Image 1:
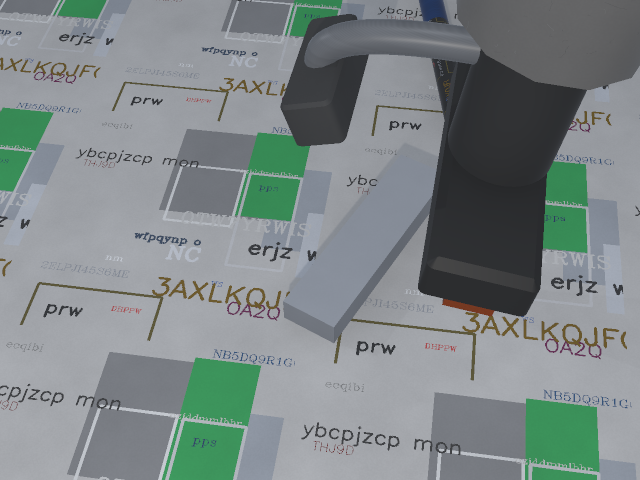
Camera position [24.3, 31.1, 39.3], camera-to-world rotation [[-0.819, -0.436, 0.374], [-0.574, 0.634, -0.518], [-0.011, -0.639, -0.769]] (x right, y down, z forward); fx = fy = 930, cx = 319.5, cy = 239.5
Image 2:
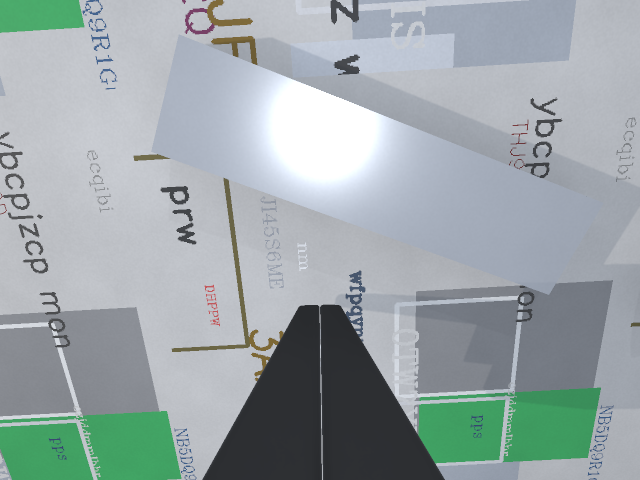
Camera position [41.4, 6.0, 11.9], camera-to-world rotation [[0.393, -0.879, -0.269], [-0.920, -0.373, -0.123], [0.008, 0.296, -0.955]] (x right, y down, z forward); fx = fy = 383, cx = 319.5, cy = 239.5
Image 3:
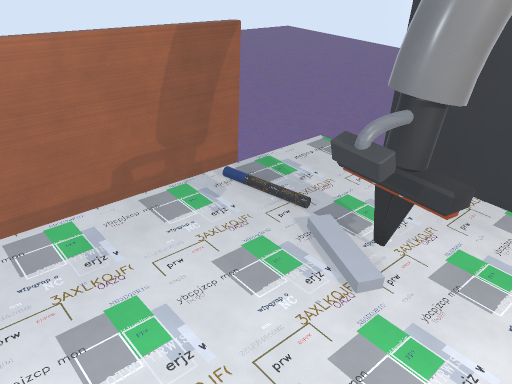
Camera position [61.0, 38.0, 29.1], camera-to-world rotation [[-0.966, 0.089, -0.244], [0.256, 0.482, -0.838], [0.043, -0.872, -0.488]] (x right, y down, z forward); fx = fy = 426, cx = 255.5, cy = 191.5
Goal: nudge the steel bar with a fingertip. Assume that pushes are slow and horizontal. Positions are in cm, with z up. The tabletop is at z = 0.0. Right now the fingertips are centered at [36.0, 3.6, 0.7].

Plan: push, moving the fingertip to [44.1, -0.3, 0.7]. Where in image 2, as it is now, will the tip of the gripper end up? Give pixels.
[561, 122]

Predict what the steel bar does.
It slides, and turns counterclockwise by about 35° (seen from above).
